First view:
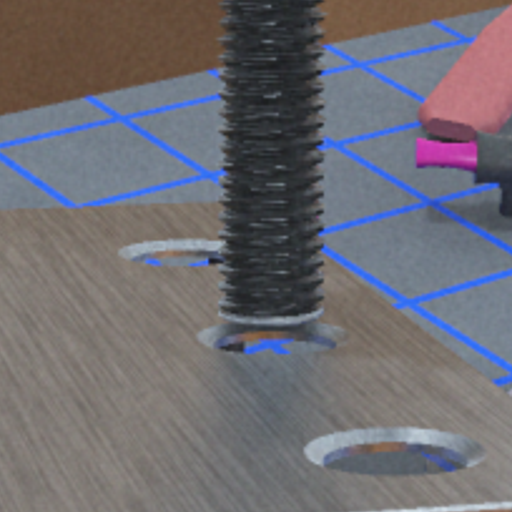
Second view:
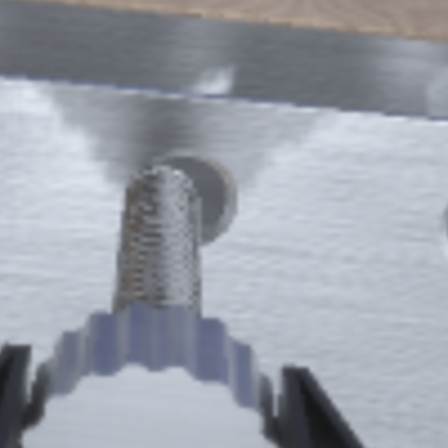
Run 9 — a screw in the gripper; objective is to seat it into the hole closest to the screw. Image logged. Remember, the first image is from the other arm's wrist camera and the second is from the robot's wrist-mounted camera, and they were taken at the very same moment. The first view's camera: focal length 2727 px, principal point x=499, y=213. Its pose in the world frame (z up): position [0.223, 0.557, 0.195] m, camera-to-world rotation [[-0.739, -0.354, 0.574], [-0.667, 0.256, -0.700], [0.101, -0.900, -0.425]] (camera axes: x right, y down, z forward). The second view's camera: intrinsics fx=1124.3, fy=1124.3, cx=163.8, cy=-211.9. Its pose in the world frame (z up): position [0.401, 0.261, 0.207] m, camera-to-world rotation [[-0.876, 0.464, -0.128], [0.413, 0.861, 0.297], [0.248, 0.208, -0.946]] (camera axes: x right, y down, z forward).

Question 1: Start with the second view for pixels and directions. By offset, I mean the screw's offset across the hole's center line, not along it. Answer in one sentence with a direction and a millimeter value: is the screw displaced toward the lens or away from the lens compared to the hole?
It is displaced 0.7 mm toward the lens.
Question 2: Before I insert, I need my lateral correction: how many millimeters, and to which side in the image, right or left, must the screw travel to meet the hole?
3.6 mm, right
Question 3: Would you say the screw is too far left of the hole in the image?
Yes
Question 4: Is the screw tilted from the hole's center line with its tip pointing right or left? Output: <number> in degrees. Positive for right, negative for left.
0.0
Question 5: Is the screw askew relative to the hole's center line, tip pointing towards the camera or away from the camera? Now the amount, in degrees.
0.0°
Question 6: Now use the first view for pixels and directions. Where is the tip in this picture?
x=271, y=315
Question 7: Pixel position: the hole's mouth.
x=274, y=336
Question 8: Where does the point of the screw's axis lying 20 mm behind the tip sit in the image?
x=271, y=134
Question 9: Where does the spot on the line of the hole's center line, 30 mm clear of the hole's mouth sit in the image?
x=275, y=61
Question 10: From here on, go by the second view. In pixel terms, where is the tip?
x=161, y=200
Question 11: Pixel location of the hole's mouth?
x=184, y=199
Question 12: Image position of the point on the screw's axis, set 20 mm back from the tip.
x=157, y=280
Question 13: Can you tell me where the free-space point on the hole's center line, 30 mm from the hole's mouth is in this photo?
x=183, y=326
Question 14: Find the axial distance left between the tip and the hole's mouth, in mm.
1.6
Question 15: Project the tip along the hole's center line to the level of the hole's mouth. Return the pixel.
x=161, y=194
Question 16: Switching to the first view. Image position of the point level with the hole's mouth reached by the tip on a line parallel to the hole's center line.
x=271, y=329
